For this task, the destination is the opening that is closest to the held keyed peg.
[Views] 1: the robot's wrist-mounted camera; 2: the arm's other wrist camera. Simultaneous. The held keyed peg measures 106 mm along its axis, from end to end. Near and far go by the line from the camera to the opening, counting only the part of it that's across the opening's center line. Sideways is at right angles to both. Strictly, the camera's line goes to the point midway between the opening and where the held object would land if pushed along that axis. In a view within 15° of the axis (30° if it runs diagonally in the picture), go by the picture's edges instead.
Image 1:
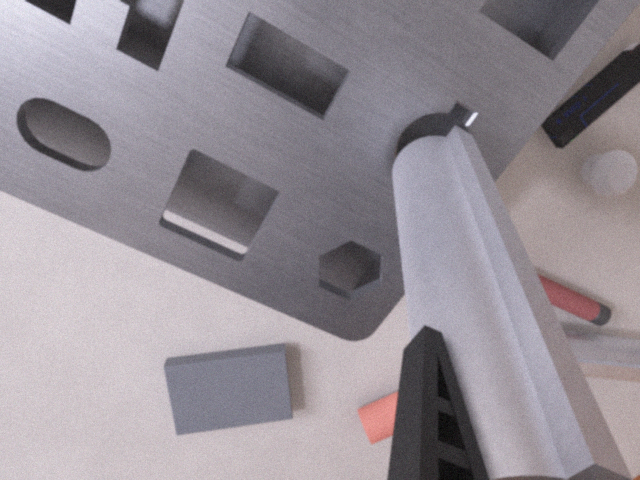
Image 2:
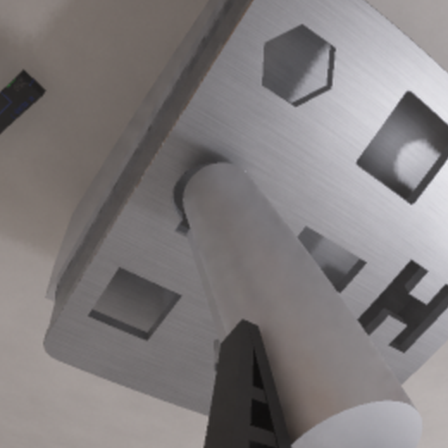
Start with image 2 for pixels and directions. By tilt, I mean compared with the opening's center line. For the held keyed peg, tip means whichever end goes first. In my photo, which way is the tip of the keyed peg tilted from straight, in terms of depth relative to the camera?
Away from the camera
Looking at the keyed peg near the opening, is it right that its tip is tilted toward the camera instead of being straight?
No
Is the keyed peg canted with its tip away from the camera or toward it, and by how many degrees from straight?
Tip away from the camera, 4°
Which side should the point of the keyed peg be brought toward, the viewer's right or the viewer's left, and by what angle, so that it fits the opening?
The viewer's right, 5°
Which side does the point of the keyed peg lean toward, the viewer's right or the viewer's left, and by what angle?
The viewer's left, 5°
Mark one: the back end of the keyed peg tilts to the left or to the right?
right
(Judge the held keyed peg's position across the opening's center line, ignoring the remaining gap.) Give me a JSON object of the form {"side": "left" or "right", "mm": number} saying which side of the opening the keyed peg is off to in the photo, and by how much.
{"side": "right", "mm": 3.3}
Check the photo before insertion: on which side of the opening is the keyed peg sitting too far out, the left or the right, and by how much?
The right, 3.3 mm
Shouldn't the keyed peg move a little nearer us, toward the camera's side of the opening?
No
